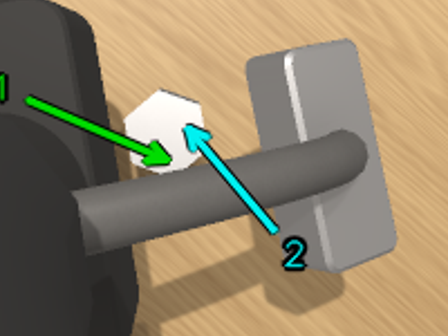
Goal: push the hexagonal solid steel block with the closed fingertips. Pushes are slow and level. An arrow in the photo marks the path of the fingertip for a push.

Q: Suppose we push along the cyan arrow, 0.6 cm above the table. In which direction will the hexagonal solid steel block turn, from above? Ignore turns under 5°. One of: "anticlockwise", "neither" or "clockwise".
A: anticlockwise
